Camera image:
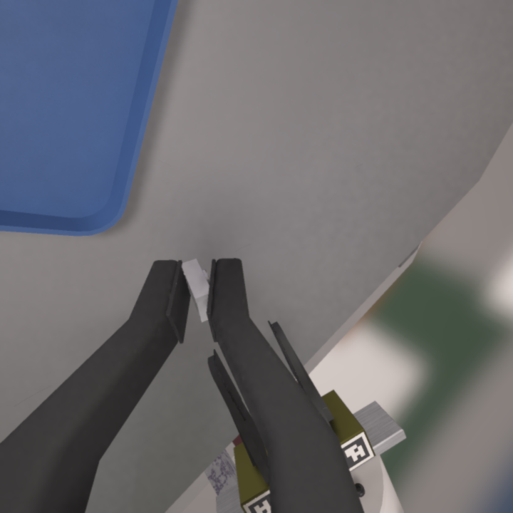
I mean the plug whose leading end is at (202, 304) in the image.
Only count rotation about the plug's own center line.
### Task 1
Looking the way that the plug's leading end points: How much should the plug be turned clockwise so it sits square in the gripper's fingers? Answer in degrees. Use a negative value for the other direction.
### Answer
25
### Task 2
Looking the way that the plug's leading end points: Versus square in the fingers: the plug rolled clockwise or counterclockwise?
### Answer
Counterclockwise
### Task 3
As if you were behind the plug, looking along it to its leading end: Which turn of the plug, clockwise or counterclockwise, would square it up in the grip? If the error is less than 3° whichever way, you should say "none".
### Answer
Clockwise
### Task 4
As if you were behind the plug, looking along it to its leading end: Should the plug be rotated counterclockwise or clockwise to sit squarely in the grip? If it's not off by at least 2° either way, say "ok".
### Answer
Clockwise
